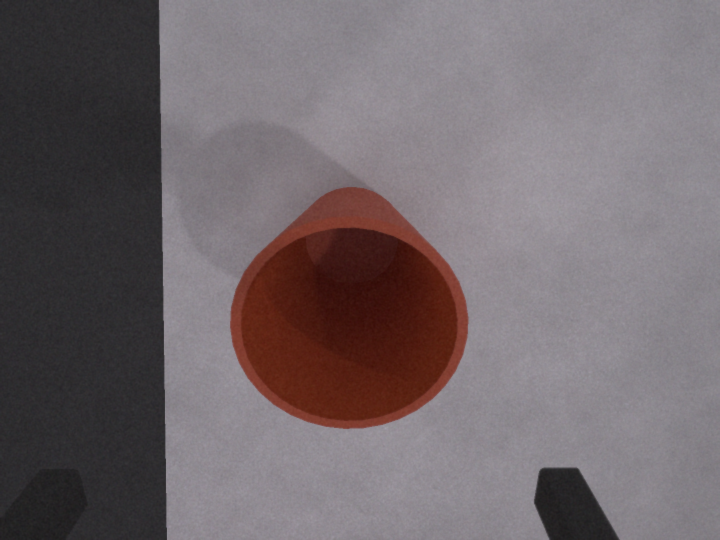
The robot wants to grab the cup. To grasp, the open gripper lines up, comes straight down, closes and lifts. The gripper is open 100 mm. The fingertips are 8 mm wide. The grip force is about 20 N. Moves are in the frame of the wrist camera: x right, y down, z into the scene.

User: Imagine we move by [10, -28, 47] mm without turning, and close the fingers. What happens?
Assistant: The fingers miss it, and close on air.

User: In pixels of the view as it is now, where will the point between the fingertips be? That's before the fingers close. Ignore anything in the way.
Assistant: [355, 334]
